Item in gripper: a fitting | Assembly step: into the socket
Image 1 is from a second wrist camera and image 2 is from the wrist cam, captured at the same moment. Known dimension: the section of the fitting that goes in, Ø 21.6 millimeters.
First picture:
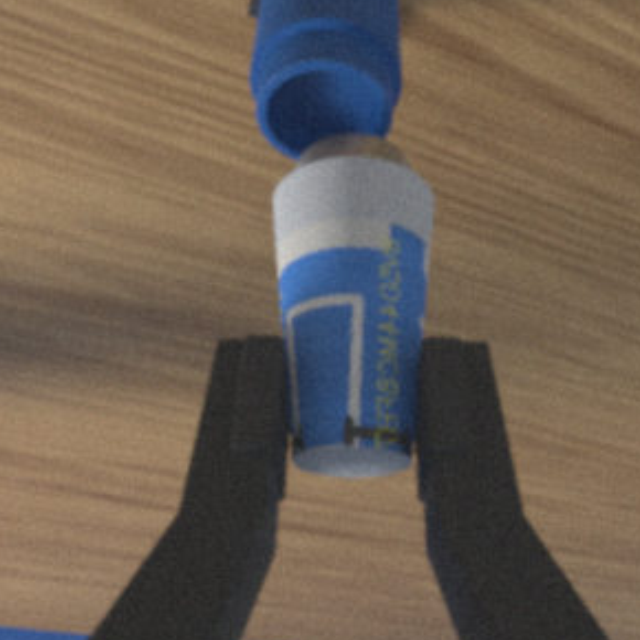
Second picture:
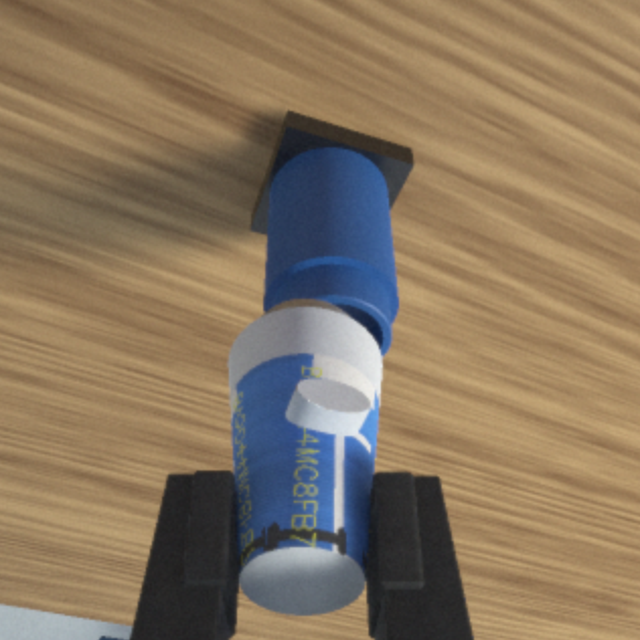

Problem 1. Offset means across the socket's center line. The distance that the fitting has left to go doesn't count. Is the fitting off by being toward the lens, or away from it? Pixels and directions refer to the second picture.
Toward the lens, 6.9 mm.
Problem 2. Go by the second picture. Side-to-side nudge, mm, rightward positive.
5.3 mm
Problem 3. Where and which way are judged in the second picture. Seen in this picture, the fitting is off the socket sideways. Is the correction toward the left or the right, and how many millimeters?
Toward the right, 5.3 mm
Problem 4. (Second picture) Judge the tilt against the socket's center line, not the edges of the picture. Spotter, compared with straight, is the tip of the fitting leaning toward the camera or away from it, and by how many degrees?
Away from the camera, 8°
